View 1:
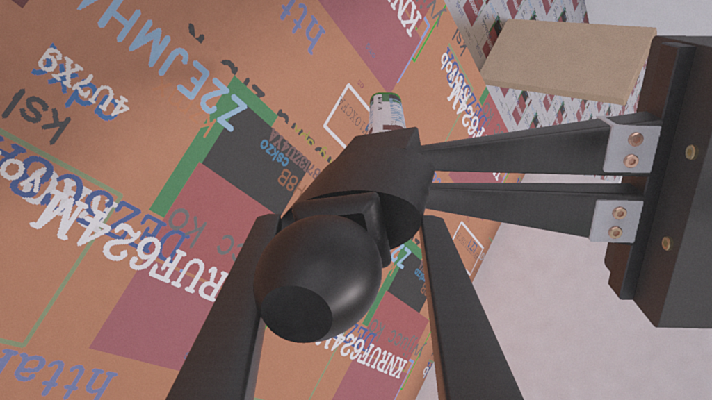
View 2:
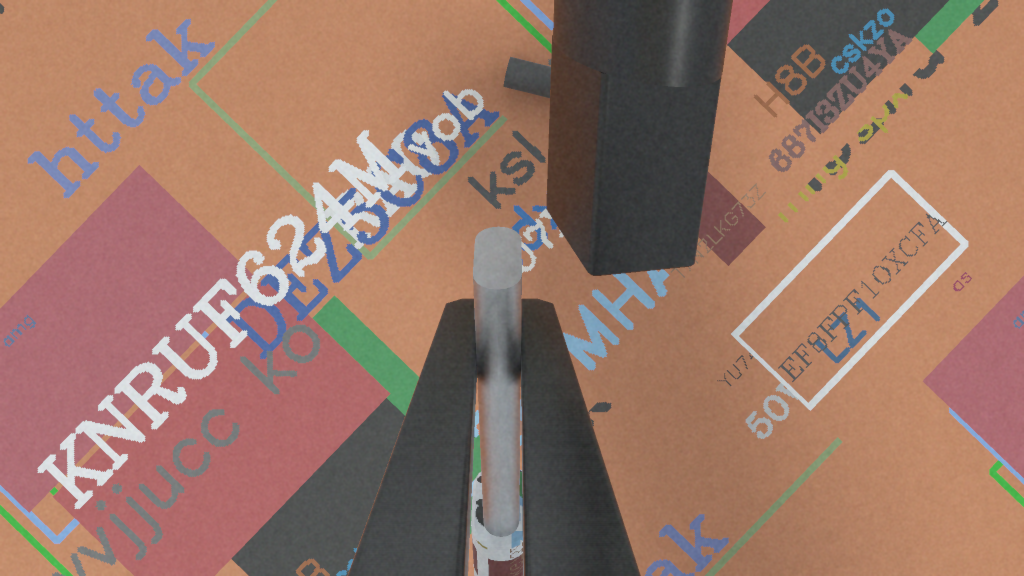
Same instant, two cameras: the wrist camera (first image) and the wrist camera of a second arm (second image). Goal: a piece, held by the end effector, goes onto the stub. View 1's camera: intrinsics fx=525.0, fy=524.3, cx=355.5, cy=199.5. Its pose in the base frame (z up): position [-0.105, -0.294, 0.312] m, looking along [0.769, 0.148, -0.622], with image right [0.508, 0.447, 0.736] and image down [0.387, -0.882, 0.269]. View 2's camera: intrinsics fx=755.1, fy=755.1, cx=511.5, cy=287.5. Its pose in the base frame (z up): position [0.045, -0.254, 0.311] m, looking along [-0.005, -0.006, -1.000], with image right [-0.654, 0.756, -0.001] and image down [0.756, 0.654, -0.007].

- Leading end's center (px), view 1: (389, 151)
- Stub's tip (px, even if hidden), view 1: (390, 193)
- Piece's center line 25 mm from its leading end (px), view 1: (375, 176)
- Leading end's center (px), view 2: (615, 235)
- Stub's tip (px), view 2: (497, 256)
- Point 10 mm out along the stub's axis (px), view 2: (496, 195)
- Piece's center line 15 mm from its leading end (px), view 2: (624, 129)
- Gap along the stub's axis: 3 mm
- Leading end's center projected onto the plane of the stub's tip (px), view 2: (613, 251)
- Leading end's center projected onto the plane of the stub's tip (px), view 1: (388, 149)
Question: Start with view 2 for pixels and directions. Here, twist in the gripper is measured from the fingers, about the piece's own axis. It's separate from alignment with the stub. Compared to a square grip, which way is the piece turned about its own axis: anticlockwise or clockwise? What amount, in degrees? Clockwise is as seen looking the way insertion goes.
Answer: 13° anticlockwise
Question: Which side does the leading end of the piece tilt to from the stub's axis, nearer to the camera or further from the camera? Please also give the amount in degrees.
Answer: 11° nearer
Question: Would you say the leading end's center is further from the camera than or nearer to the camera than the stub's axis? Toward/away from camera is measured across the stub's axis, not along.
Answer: Further
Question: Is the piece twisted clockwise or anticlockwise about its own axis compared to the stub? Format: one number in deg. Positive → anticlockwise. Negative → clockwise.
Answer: 13
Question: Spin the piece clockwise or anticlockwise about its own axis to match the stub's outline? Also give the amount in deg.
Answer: 13° clockwise
